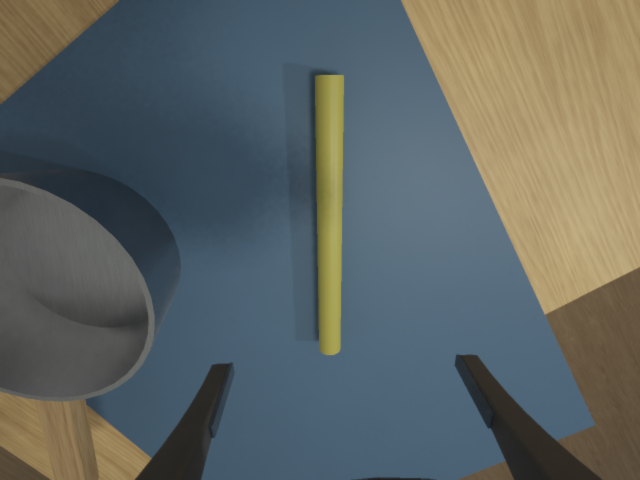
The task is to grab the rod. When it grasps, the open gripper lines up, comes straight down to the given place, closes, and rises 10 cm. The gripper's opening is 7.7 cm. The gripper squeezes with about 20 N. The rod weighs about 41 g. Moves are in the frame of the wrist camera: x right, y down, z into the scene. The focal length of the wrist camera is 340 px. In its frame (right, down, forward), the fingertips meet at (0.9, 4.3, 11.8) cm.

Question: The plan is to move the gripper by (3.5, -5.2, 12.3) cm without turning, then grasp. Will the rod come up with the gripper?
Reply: No.

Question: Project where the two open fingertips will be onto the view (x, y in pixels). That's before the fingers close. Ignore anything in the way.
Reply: (327, 229) and (435, 225)

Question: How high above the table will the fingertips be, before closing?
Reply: 0.3 cm

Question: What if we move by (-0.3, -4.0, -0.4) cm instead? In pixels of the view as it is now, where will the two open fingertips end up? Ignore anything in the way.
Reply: (221, 252) and (450, 244)

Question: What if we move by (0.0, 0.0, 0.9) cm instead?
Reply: (239, 358) and (445, 351)

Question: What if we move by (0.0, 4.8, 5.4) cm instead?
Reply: (260, 421) and (412, 416)

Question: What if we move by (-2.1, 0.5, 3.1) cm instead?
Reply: (204, 351) and (379, 345)
